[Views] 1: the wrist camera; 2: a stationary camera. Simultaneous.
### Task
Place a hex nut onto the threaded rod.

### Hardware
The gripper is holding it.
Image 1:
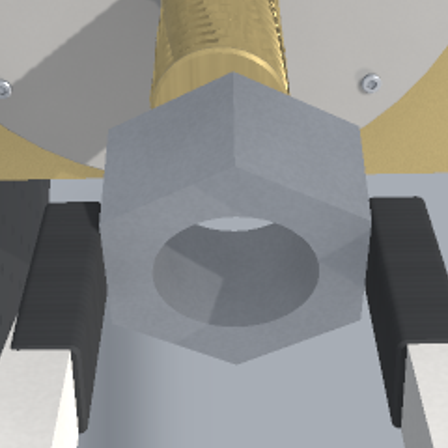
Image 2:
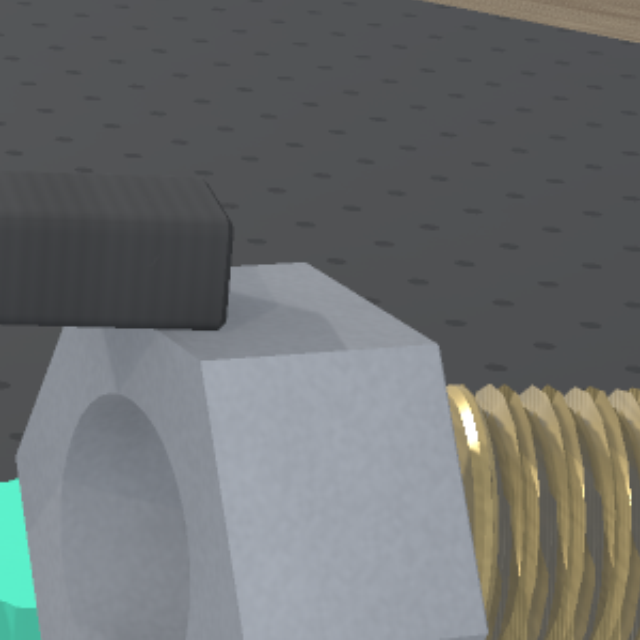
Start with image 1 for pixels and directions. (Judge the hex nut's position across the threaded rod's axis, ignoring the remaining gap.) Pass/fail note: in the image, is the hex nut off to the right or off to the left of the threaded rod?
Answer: Off to the right

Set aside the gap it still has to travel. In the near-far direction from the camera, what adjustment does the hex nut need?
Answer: Move it nearer the camera.

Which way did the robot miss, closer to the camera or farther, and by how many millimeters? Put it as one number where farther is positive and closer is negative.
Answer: +7.0 mm

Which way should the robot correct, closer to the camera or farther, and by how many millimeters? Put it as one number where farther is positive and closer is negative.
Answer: -7.0 mm

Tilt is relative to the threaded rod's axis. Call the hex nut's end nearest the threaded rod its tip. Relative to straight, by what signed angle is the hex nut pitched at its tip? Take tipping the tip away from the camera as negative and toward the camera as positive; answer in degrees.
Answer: +16°

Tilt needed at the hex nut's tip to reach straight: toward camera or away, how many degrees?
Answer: Away, 16°
